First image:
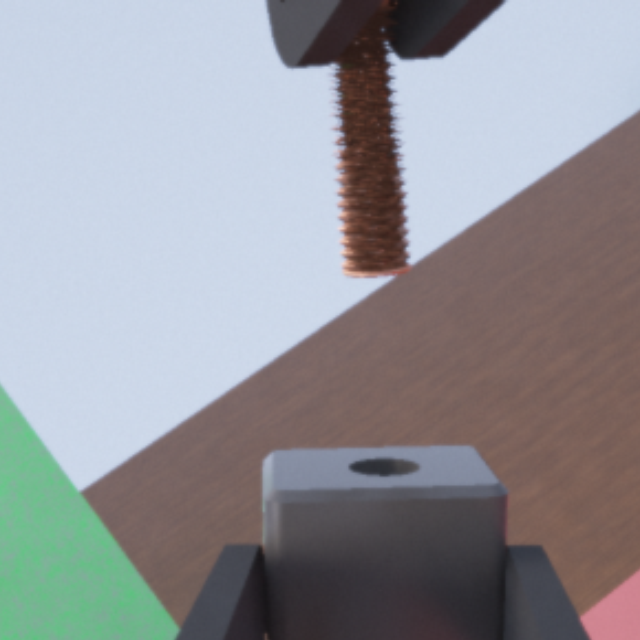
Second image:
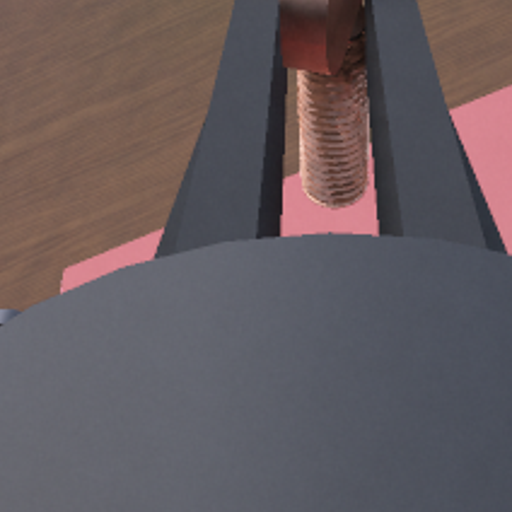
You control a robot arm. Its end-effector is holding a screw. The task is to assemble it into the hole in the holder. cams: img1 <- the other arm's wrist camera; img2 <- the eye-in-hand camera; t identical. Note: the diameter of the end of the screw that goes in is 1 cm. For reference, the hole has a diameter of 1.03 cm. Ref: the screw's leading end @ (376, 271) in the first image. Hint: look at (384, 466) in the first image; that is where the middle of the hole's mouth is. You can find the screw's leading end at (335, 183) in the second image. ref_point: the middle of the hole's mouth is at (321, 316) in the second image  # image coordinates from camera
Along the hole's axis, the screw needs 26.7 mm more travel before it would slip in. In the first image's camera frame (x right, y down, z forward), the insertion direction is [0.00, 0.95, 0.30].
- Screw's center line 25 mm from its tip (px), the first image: (363, 75)
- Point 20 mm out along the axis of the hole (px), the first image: (384, 324)
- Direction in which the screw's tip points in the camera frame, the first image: [0.07, 0.92, 0.38]
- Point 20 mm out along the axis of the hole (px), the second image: (331, 231)
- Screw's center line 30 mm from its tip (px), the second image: (332, 35)
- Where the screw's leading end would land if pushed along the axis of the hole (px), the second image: (321, 298)
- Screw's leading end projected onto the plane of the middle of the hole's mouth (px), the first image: (377, 461)
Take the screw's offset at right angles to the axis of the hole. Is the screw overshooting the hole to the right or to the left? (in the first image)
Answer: left
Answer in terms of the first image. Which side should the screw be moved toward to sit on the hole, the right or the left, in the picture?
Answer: right
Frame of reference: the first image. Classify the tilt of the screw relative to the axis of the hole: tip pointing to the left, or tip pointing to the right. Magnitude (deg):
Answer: Right, 4 degrees
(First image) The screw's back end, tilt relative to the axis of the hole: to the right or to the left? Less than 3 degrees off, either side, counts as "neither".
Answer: Left
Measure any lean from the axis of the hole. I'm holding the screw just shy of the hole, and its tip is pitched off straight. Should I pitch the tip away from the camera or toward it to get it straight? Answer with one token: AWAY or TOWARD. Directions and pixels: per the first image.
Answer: TOWARD
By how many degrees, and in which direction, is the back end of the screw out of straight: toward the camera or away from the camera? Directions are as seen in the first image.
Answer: 5°, toward the camera
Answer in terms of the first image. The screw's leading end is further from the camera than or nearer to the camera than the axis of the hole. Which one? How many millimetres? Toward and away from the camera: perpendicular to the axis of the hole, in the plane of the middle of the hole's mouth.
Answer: Further, 3.1 mm
